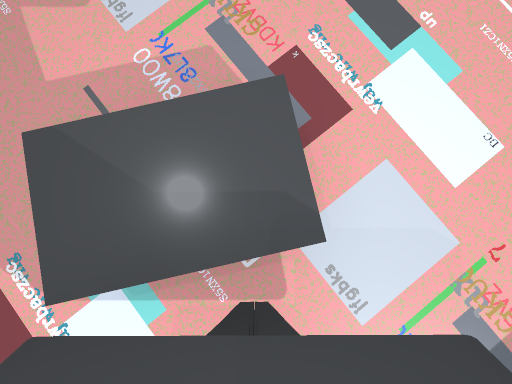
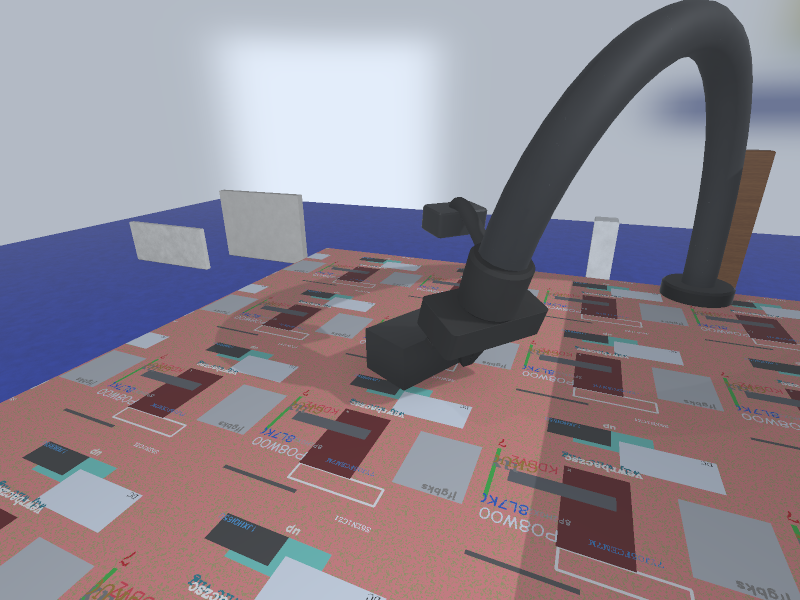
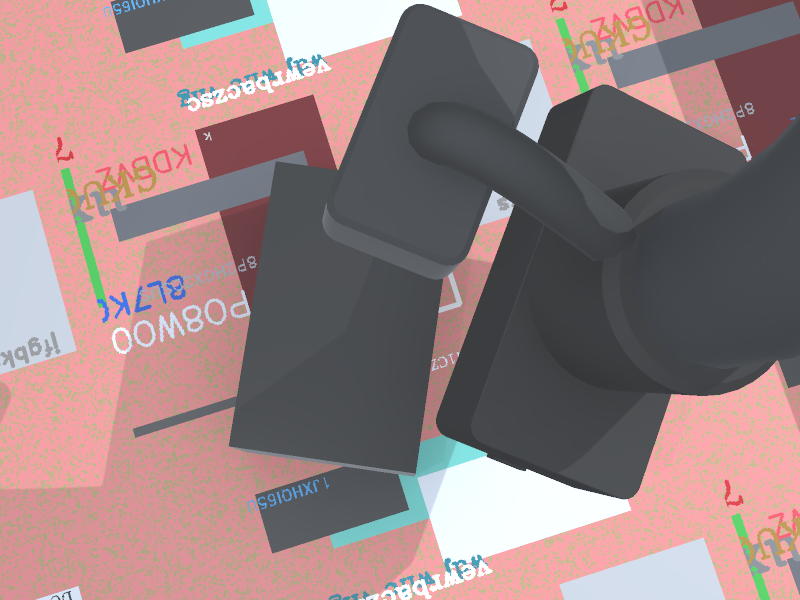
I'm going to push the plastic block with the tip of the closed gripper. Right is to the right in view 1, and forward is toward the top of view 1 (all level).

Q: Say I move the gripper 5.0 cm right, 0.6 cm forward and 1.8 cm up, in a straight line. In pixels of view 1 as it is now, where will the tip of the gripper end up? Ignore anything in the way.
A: [397, 306]

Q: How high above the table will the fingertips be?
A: 3.4 cm

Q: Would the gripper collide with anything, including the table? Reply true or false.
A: false

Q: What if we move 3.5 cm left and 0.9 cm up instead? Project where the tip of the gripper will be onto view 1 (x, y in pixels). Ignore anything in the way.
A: [163, 314]

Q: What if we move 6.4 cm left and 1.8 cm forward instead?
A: [102, 264]

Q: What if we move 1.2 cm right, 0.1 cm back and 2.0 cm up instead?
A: [289, 329]

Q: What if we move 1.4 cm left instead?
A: [220, 308]

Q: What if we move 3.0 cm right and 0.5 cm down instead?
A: [323, 305]
